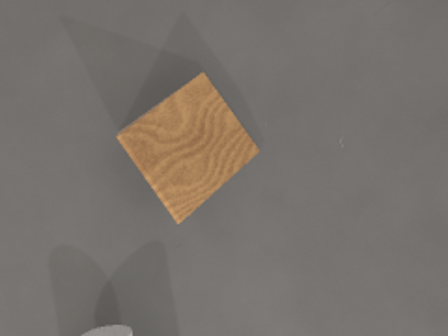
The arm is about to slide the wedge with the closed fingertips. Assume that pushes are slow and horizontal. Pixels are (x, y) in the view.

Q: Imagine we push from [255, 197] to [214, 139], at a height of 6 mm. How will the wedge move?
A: It slides, and turns counterclockwise by about 35° (seen from above).

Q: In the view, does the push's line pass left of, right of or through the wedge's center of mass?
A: Right of it

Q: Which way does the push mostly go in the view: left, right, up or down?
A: up
